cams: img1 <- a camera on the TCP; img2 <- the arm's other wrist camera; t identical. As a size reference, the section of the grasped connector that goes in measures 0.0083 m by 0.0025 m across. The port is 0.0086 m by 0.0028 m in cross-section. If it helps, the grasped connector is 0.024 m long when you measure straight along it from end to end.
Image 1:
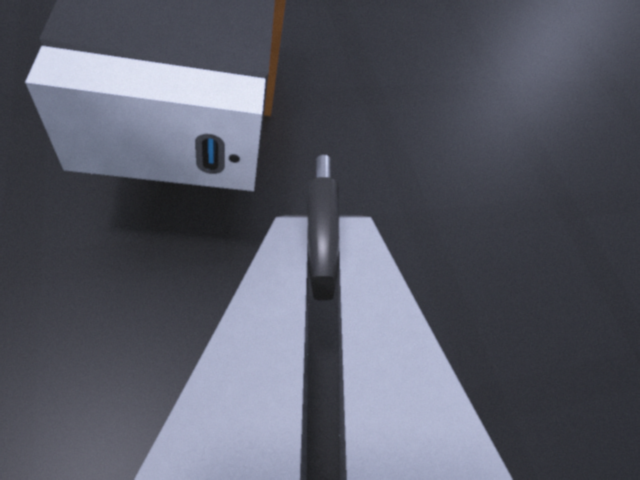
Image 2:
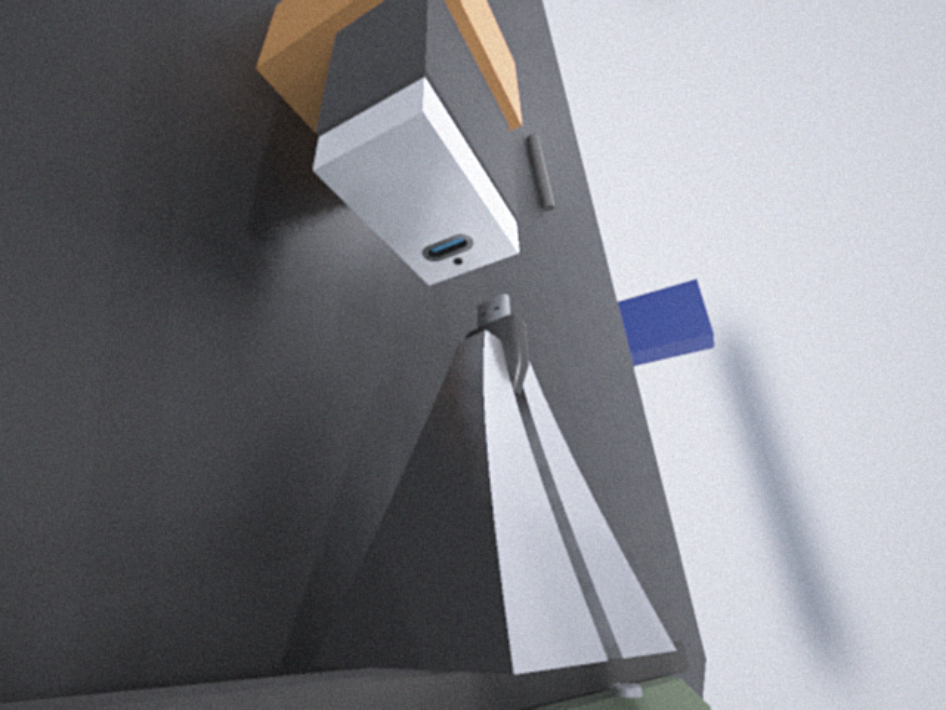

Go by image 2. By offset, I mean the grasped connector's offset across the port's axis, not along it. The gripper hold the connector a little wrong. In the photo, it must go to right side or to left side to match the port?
Left side

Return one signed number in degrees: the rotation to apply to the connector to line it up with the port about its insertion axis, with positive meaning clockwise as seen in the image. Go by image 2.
10.6

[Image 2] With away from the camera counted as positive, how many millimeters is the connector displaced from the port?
18.2 mm
